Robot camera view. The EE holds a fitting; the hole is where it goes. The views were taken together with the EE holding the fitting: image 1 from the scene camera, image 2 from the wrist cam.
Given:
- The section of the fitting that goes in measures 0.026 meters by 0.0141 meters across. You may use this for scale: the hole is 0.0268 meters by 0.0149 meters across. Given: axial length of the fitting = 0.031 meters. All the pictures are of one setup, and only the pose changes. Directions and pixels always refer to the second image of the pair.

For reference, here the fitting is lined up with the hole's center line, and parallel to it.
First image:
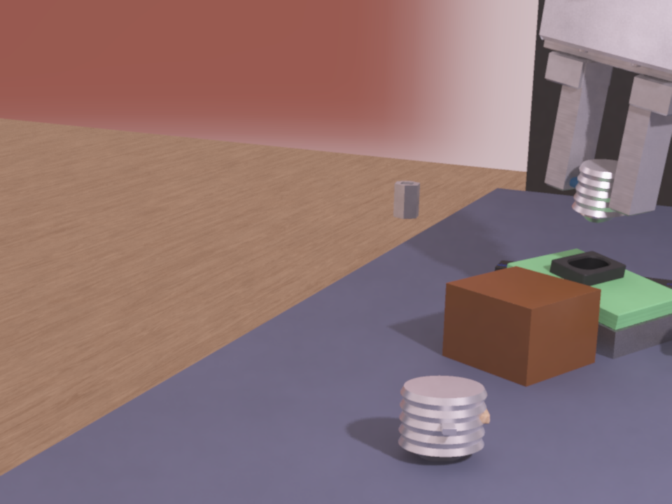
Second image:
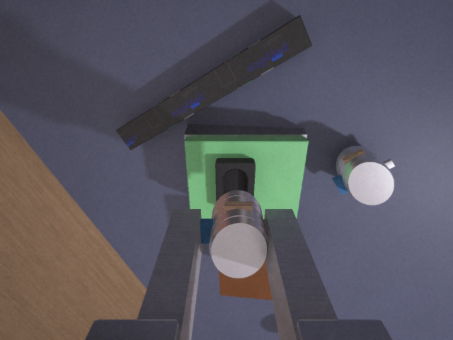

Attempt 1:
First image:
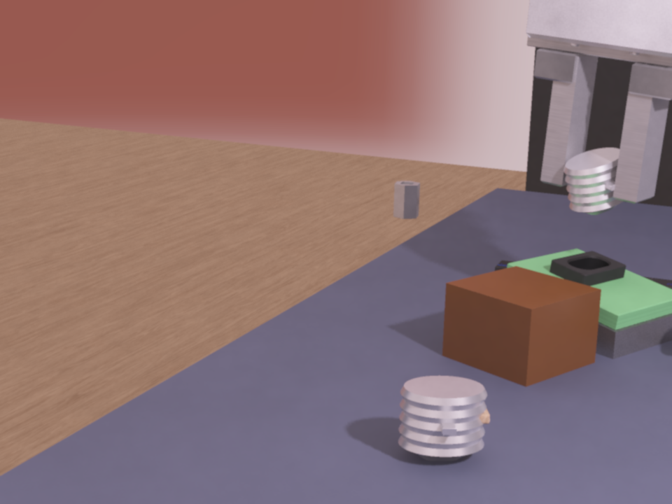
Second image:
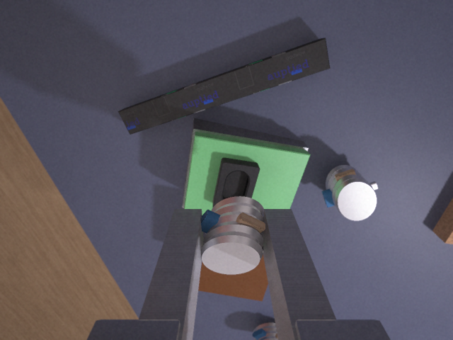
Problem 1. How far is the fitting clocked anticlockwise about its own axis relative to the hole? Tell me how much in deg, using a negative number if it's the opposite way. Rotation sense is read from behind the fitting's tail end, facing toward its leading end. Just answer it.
-18

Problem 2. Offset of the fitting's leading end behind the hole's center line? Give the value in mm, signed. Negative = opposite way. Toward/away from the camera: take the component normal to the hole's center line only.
-7

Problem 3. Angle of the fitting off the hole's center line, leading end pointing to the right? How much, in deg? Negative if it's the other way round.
15

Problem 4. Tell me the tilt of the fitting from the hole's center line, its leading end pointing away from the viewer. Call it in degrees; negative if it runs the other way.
-14
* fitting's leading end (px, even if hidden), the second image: [237, 207]

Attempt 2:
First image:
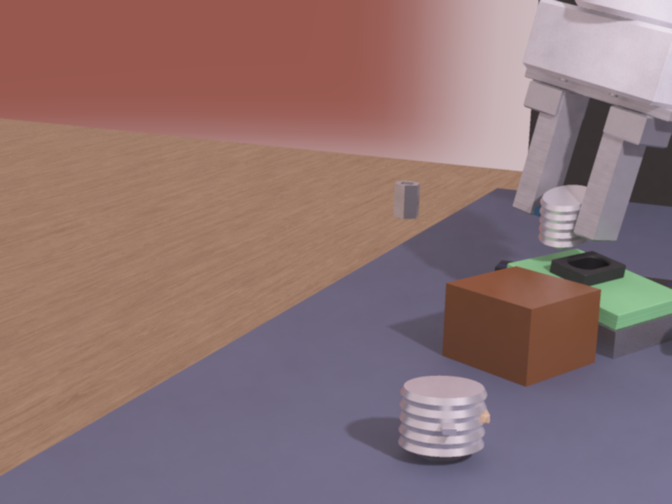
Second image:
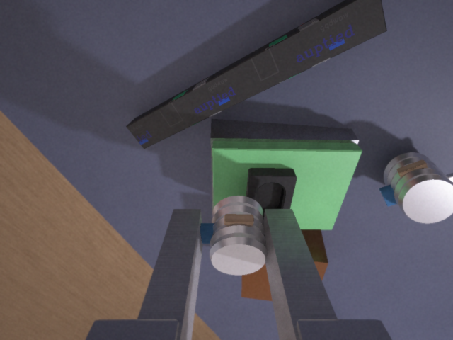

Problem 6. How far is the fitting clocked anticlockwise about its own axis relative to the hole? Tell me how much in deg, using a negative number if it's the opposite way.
1

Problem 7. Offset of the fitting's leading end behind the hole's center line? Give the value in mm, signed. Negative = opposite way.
-3

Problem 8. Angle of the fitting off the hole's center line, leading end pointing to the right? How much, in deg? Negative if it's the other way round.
2

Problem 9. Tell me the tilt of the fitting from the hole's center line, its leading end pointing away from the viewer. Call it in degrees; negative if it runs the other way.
-10
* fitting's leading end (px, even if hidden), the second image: [237, 206]

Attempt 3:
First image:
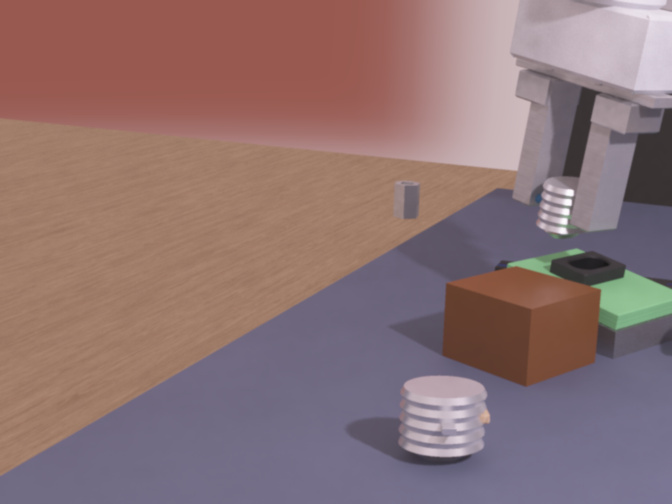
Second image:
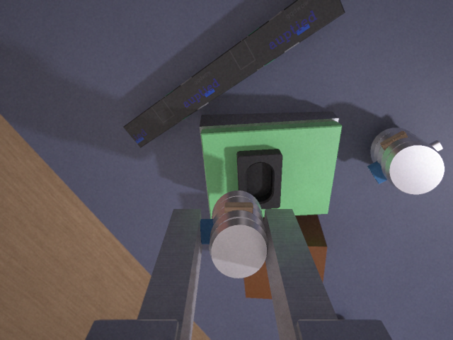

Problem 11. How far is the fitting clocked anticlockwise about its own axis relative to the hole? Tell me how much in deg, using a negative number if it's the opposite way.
-4

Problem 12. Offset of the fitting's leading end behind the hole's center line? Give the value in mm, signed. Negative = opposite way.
8

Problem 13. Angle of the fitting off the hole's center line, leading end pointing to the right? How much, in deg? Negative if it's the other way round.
0

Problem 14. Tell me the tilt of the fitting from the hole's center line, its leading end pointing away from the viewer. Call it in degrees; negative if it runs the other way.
0
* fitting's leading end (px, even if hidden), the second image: [236, 211]

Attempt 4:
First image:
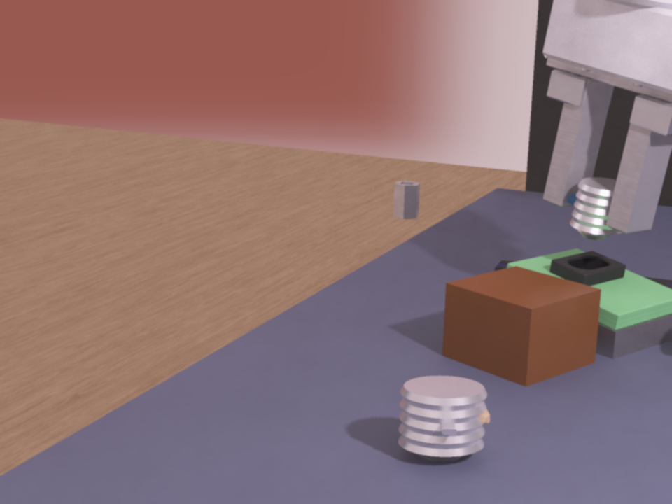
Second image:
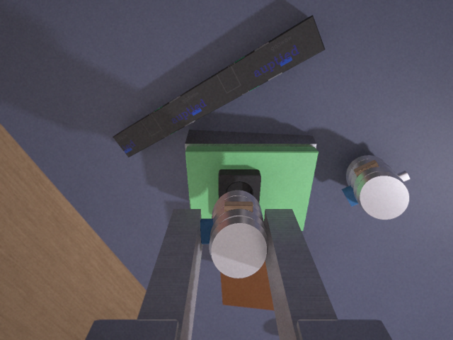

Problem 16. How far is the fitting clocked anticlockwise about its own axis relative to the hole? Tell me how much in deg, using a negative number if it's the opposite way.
0

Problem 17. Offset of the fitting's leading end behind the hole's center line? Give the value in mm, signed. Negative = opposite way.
-3

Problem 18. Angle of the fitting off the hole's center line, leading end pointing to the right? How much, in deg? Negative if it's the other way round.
-1

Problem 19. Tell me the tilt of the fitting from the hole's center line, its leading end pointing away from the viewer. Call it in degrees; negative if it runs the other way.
2
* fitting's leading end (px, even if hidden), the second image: [236, 211]

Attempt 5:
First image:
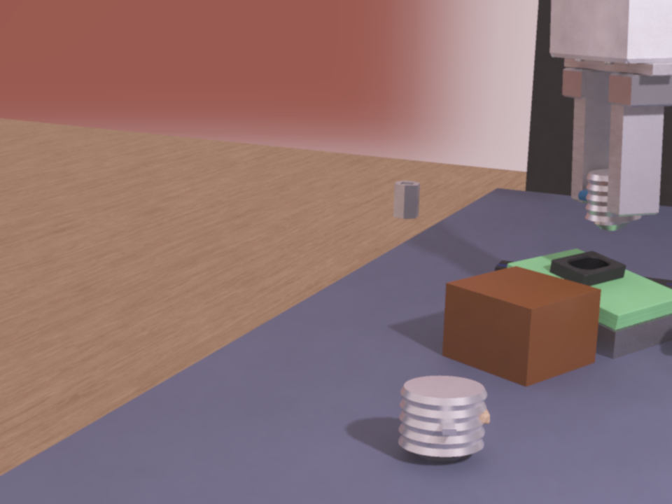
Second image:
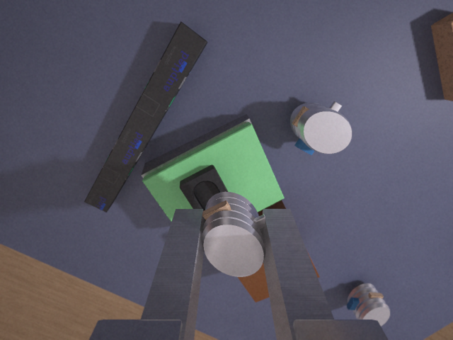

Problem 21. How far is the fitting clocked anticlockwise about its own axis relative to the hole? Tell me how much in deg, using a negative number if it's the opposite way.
4

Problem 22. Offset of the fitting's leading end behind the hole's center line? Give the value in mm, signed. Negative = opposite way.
-2

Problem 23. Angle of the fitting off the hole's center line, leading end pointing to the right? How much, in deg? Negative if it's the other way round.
11

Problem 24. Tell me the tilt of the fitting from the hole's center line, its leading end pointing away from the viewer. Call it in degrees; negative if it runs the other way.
-2
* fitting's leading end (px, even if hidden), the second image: [232, 211]
